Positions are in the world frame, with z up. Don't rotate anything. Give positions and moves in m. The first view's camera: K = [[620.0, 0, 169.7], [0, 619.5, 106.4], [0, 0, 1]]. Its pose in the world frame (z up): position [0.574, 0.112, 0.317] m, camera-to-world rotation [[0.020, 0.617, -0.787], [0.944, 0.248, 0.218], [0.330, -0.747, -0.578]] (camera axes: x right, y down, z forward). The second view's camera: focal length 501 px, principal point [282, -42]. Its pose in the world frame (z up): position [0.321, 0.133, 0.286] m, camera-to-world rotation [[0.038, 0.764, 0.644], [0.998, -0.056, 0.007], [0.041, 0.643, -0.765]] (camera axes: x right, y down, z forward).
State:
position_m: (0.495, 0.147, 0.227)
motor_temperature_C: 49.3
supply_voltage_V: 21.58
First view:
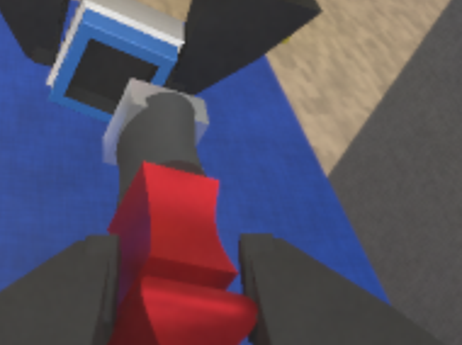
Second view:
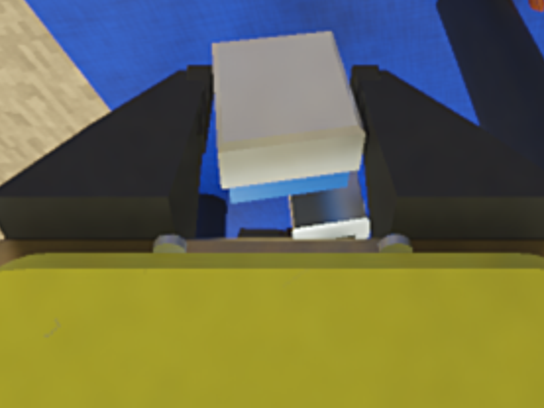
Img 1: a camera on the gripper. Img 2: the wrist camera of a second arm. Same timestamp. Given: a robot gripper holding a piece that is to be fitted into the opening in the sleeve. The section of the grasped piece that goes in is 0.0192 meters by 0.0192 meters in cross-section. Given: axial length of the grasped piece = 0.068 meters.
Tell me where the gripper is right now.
(0.495, 0.147, 0.227)
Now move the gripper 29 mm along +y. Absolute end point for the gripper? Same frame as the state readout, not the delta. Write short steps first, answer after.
Now at (0.495, 0.147, 0.227)
Move by (0.000, 0.029, 0.000)
x: 0.495 + 0.000 = 0.495
y: 0.147 + 0.029 = 0.176
z: 0.227 + 0.000 = 0.227
So: (0.495, 0.176, 0.227)
